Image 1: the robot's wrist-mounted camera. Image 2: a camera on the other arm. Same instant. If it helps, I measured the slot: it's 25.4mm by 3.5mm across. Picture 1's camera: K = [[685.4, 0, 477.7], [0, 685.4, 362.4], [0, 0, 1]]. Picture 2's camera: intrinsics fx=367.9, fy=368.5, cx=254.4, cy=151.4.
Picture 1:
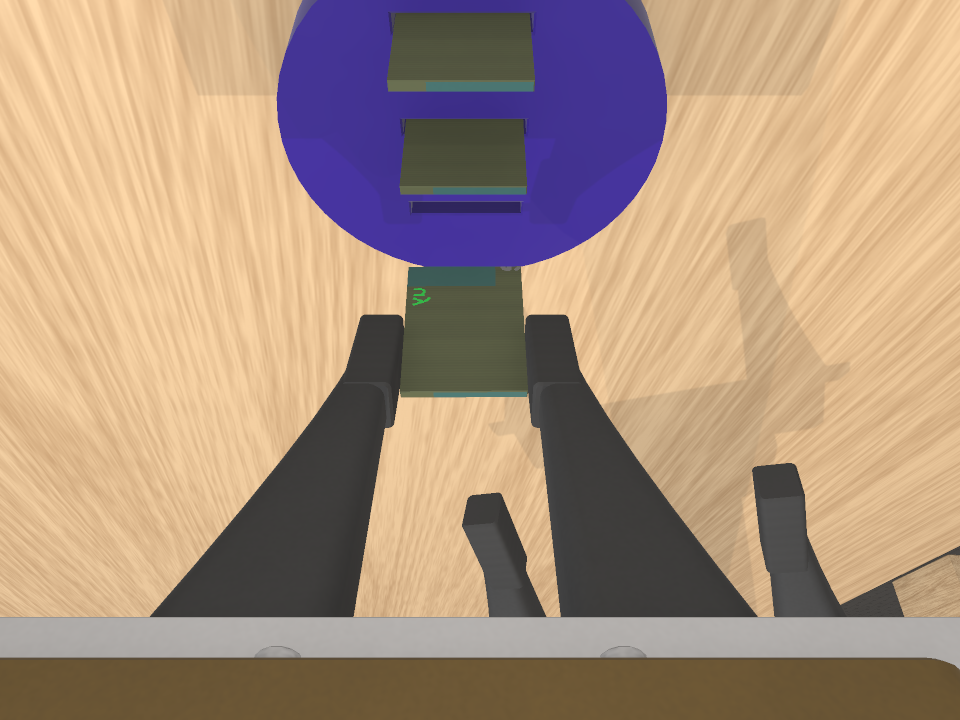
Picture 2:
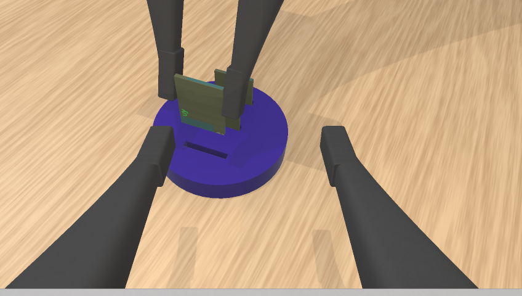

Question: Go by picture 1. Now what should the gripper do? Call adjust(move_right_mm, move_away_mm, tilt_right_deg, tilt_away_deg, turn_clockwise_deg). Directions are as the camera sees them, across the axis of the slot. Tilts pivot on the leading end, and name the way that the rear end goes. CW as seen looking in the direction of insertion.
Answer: adjust(0.1, 0.0, 0, 0, 0)
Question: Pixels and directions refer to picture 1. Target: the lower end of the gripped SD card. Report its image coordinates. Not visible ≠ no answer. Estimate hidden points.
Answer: (464, 269)
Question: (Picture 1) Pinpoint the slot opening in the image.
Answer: (466, 208)
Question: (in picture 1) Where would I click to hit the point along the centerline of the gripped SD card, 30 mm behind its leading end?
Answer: (464, 385)
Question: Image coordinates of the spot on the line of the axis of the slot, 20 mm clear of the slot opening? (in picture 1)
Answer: (465, 272)
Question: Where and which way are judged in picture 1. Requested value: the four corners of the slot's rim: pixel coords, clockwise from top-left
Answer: (410, 202), (521, 202), (520, 214), (411, 214)
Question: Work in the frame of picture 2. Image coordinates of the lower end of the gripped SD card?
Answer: (203, 127)
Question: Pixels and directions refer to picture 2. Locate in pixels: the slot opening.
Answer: (205, 149)
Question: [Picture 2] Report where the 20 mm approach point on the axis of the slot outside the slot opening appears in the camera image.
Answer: (203, 126)
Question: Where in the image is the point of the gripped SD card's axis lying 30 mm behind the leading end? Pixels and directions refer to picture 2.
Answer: (199, 84)
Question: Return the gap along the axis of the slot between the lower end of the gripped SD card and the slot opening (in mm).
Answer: 19.0 mm
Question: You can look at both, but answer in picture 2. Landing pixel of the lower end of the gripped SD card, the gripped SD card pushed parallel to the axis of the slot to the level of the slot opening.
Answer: (205, 149)
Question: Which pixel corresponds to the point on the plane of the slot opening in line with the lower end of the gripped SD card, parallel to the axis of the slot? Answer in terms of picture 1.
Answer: (465, 208)
